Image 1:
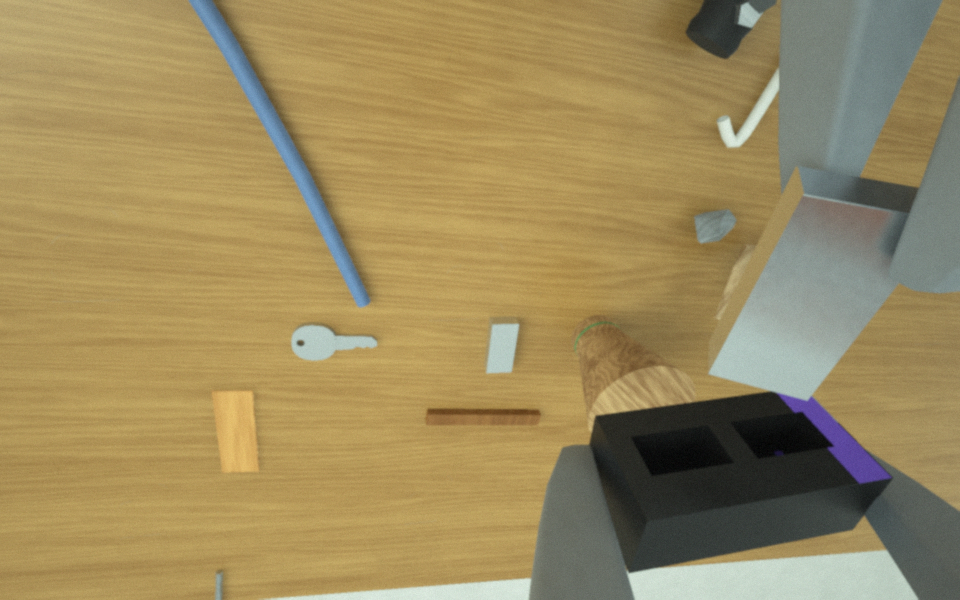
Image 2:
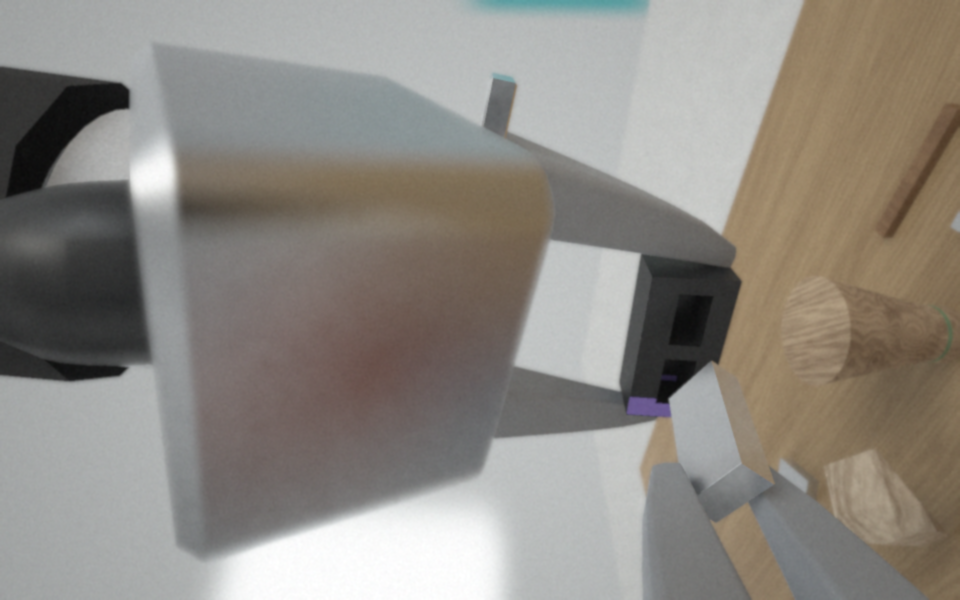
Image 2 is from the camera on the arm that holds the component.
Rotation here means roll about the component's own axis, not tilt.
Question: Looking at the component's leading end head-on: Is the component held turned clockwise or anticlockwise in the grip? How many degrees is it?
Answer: 30.0° anticlockwise
